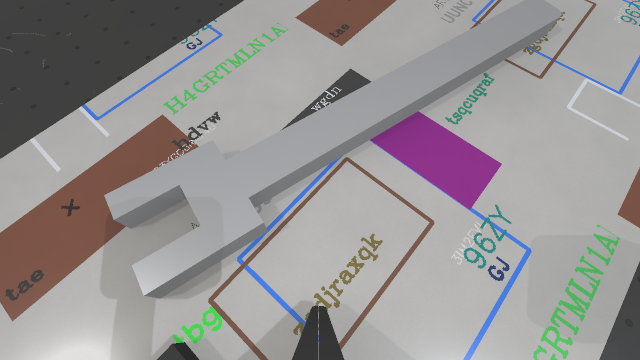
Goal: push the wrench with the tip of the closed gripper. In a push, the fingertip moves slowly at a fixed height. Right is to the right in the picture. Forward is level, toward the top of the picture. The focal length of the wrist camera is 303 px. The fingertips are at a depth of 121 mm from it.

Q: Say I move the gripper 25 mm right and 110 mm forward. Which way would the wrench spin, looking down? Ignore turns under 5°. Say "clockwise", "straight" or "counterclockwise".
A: straight

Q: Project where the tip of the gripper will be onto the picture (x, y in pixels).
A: (364, 96)

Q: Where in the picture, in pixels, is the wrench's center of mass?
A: (360, 116)

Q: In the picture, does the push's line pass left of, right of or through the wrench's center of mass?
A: Through it
